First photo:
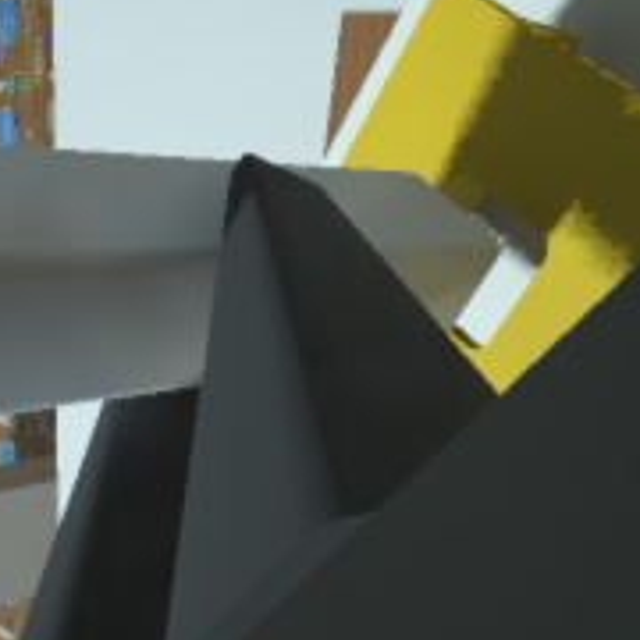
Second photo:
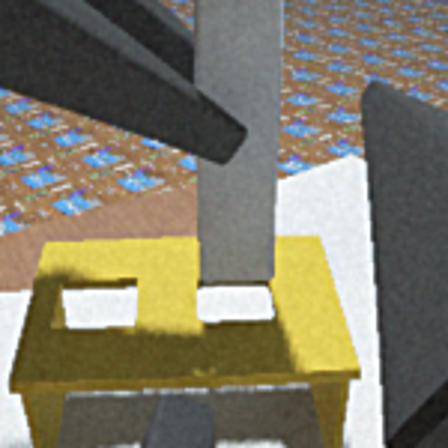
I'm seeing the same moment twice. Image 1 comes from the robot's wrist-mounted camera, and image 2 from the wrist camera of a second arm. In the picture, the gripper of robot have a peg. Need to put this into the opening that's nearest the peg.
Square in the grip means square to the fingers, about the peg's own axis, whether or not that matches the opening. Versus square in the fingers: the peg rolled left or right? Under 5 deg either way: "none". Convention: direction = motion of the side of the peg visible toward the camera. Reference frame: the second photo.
right
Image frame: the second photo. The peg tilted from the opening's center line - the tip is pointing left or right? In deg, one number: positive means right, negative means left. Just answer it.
0
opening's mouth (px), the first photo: (465, 260)
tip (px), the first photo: (420, 260)
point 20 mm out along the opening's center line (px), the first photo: (402, 262)
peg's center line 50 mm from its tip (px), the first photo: (218, 269)
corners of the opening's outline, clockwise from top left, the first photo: (452, 163), (556, 245), (477, 357), (386, 272)
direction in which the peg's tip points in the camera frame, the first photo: [0.73, -0.04, 0.68]
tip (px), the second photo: (235, 261)
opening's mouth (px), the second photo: (234, 297)
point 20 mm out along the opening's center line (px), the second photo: (235, 247)
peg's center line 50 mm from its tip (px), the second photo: (235, 123)
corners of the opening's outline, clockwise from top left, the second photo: (196, 277), (268, 274), (276, 318), (197, 321)
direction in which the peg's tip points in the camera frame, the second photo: [-0.03, 0.82, 0.57]
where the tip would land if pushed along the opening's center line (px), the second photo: (234, 297)
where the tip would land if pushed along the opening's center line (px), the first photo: (465, 259)
